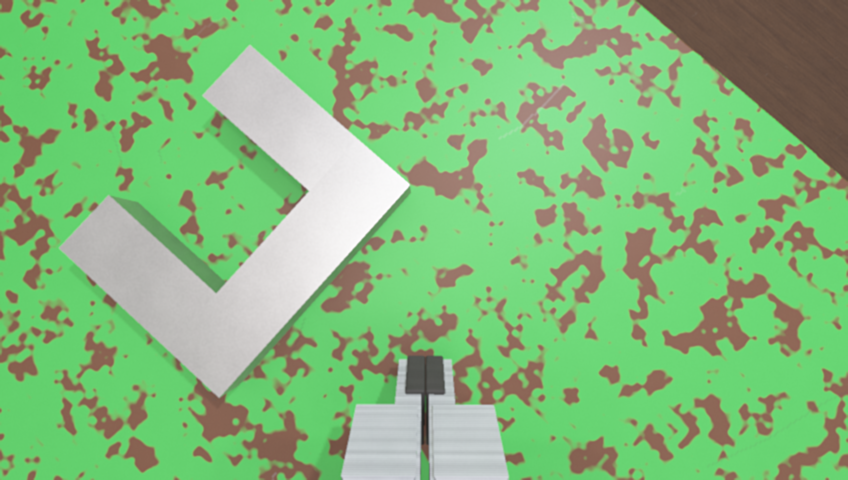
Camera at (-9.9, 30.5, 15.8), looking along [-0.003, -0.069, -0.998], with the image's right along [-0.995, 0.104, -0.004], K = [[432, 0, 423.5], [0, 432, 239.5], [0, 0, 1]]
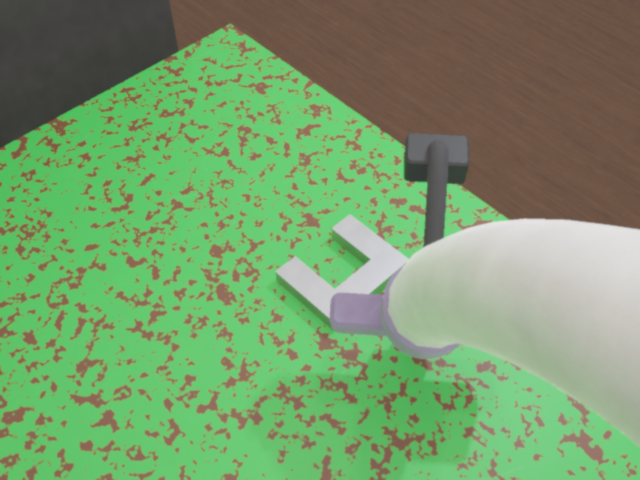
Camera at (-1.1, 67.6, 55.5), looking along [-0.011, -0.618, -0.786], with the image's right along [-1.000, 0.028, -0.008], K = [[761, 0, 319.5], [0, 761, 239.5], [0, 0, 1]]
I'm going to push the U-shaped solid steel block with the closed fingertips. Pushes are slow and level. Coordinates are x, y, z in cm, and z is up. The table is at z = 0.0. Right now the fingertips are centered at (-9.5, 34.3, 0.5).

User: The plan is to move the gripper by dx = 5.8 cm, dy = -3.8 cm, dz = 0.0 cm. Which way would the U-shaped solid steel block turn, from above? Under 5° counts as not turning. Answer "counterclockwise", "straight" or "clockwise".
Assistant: clockwise
